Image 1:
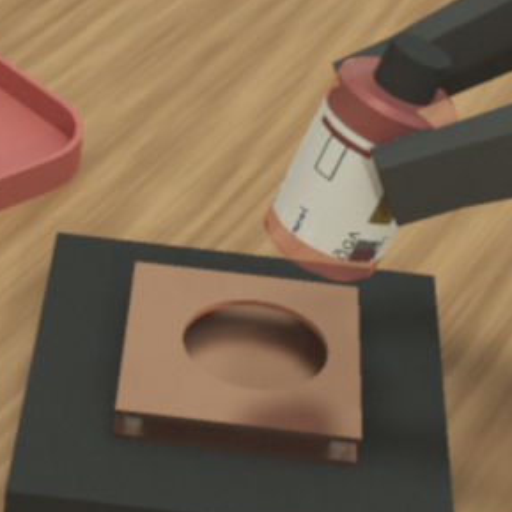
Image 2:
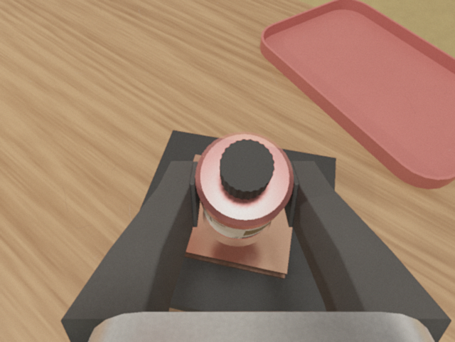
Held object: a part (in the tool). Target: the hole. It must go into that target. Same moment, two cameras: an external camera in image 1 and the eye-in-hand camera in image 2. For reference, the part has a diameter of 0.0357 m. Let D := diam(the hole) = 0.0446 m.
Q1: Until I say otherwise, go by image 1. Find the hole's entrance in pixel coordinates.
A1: (255, 343)
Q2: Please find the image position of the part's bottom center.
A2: (317, 246)
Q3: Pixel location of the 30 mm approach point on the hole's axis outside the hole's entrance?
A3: (268, 263)
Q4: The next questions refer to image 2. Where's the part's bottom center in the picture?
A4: (238, 205)
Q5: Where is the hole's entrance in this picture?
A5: (237, 213)
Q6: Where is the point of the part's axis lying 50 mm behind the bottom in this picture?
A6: (243, 179)
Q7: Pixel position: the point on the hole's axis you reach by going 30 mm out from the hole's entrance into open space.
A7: (238, 189)
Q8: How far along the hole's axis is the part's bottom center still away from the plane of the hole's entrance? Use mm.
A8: 36.3 mm
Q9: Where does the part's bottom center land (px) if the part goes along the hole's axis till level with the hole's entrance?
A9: (236, 232)
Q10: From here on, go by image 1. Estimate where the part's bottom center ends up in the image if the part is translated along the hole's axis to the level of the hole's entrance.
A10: (299, 343)
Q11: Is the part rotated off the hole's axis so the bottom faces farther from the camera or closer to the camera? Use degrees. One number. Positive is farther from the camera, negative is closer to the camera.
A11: -6
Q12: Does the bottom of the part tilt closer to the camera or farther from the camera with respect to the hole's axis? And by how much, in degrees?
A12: closer, 6°
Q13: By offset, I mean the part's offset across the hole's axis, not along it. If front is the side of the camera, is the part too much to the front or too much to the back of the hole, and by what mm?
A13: Too much to the back, 3.5 mm.
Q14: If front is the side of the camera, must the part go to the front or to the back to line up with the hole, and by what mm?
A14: To the front, 3.5 mm.
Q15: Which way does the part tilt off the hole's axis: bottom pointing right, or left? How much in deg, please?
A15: left, 16°
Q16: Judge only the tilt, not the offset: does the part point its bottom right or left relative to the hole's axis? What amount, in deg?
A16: left, 16°
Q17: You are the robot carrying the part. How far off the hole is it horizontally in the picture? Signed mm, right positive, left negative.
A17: +13.1 mm
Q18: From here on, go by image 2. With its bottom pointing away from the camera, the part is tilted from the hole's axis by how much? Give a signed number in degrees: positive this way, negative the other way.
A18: 16
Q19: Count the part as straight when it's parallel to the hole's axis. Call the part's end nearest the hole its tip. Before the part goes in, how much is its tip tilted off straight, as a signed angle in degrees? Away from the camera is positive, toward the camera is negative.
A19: +16°
